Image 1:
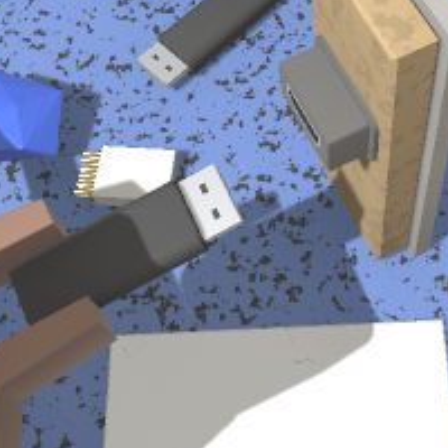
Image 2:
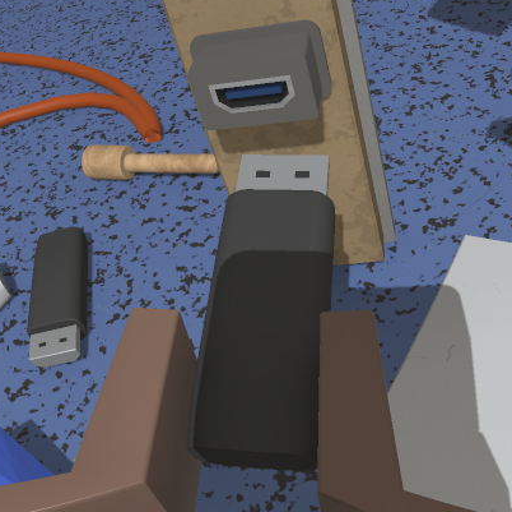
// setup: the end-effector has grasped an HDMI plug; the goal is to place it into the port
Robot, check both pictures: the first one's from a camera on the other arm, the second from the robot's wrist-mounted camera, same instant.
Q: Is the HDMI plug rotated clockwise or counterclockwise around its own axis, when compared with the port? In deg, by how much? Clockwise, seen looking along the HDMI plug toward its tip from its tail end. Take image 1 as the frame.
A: Clockwise, 8°
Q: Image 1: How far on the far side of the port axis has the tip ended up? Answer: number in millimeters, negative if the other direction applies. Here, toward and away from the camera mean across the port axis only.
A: -4.3
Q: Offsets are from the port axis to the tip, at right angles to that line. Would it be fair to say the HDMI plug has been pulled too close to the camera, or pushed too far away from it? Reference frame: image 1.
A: pulled
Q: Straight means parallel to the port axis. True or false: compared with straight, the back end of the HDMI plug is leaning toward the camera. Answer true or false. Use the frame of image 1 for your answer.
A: false
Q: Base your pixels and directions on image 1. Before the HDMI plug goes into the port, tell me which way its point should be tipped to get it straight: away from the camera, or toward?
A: Away
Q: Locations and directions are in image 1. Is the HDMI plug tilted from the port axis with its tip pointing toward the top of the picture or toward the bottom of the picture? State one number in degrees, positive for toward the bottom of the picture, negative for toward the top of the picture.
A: -3
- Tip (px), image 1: [230, 193]
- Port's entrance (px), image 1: [303, 117]
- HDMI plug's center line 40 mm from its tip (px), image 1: [63, 283]
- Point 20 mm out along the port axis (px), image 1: [222, 155]
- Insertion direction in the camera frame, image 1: [0.89, -0.40, 0.20]
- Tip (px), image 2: [286, 162]
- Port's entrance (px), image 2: [252, 95]
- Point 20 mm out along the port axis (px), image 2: [234, 160]
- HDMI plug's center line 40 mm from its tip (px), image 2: [259, 397]
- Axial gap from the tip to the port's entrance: 22.3 mm
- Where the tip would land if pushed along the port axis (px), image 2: [299, 89]
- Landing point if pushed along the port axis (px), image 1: [323, 150]
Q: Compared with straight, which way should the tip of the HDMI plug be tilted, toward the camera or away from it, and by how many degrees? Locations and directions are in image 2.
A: Away from the camera, 10°
